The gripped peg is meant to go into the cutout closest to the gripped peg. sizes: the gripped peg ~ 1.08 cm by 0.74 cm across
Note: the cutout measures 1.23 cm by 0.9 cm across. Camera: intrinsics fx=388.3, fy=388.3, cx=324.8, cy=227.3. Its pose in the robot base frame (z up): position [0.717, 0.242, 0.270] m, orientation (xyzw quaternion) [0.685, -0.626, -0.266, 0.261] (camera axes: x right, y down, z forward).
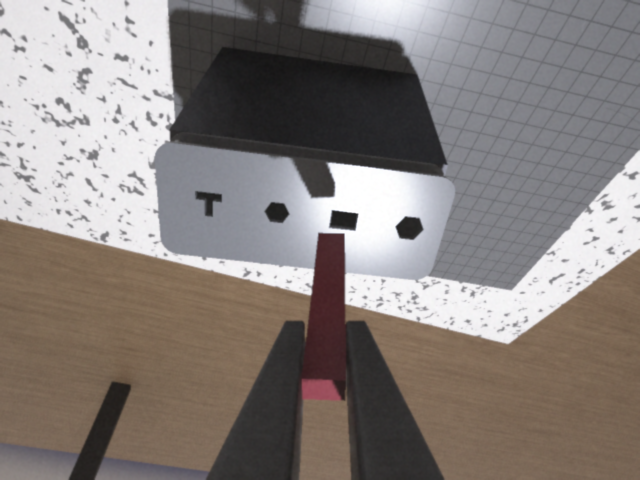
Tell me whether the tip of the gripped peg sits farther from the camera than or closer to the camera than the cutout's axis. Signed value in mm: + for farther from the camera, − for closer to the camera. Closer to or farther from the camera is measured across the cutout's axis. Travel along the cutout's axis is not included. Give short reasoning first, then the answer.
Tip at (331, 240), cutout at (343, 220)
Gap along the axis ≈ 26.5 mm
Pushed straight in, it lands at (330, 212)
Its miss has a component of 8.5 px closer to the camera
Scale that way ≈ 1.93 px/mm
Offset = 8.5 / 1.93 = 4.4 mm
So: -4.4
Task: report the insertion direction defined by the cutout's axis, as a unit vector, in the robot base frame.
[-0.28, 0.01, -0.96]
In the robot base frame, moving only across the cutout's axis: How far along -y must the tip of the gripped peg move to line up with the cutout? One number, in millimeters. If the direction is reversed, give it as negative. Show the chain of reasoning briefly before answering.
Move right ≈ 5.9 mm, along [0.14, -0.99, -0.06]
Move farther from the camera ≈ 4.4 mm, along [-0.95, -0.15, 0.28]
y: 5.9 × -0.99 + 4.4 × -0.15 = -6.5 mm
So: 6.5
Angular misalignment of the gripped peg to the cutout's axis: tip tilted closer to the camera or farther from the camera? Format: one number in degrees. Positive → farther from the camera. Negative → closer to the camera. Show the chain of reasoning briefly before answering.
Tip at (331, 240)
50 mm back along its center line: (326, 329)
If it were straight, that would be at (334, 325)
The difference has a component of 4.1 px farther from the camera
At about 2.65 px/mm, that's 4.1 / 2.65 = 1.5 mm
Its back end leans asin(1.5 / 50) = 2° that way, so its tip points closer to the camera
So: -2
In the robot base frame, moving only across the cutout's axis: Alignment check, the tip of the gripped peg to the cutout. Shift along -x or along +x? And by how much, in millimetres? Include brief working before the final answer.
Move right ≈ 5.9 mm, along [0.14, -0.99, -0.06]
Move farther from the camera ≈ 4.4 mm, along [-0.95, -0.15, 0.28]
x: 5.9 × 0.14 + 4.4 × -0.95 = -3.4 mm
So: 3.4 mm -x
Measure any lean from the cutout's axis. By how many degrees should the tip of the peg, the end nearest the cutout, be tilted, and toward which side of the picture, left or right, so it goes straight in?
2° to the left
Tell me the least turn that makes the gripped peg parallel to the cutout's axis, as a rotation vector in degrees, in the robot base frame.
[2, 2, -1]
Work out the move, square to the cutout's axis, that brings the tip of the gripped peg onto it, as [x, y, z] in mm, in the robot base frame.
[-3.3, -6.5, 0.9]
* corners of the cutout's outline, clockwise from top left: (332, 210), (358, 213), (355, 230), (329, 227)
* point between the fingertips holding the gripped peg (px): (325, 339)
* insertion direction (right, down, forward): [0.00, -0.46, 0.89]
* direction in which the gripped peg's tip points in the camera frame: [0.04, -0.49, 0.87]
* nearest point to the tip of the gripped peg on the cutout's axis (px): (346, 249)
